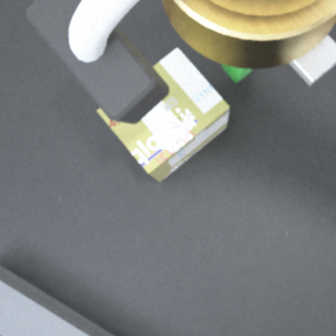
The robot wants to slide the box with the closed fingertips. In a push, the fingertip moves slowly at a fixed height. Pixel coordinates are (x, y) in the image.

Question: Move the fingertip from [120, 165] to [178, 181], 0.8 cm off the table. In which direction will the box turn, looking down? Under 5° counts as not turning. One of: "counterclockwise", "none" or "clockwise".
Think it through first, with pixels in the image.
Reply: In the image, it goes mostly right.
The center of mass is at [167, 119]. Projected to the push's height, it's at [170, 126].
The push's line passes below the center of mass.
Pushing right, below the center of mass, turns it counterclockwise.
Answer: counterclockwise
